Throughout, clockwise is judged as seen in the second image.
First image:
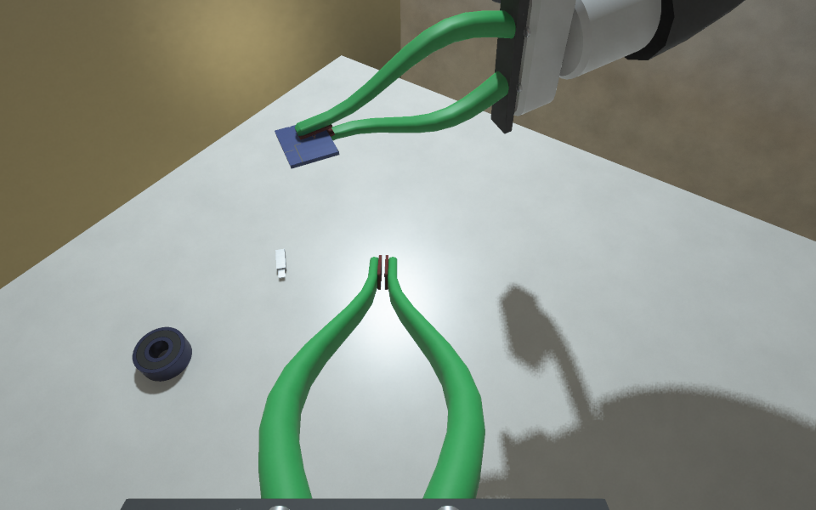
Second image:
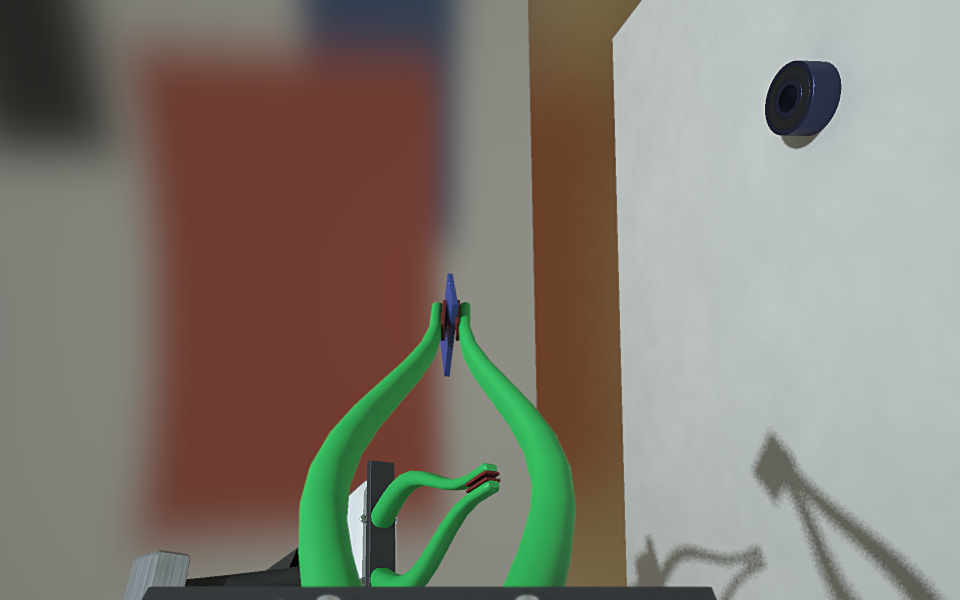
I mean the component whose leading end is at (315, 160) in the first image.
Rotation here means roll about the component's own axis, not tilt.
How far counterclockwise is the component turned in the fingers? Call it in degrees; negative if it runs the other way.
6
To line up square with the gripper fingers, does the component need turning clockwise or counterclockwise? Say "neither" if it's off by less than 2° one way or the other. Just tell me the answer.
clockwise
